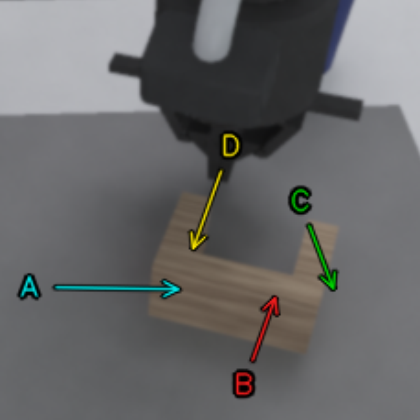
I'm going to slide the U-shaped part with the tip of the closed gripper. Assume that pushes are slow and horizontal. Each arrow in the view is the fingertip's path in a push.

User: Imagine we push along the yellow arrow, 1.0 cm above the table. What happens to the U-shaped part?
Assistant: It slides, and turns counterclockwise by about 20° (seen from above).

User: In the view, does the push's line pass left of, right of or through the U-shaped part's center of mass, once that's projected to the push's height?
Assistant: Left of it

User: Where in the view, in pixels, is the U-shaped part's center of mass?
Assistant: [240, 279]

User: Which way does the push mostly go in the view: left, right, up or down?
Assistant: down
